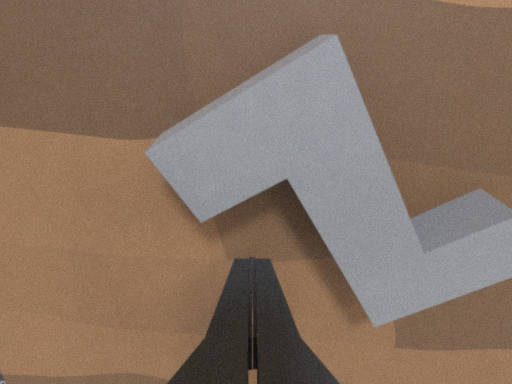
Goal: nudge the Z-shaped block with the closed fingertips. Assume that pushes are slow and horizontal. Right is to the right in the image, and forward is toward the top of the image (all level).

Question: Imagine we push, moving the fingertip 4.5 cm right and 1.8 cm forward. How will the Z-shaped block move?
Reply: It slides, and turns counterclockwise by about 20° (seen from above).

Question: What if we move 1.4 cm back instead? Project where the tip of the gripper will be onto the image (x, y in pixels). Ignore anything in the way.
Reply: [252, 298]

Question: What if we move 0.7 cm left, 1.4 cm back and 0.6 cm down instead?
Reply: [234, 287]

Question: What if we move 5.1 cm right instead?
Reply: [387, 270]

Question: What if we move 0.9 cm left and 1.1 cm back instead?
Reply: [230, 292]

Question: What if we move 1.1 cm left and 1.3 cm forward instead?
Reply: [220, 243]

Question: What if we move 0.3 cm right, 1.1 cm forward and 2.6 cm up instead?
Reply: [263, 307]
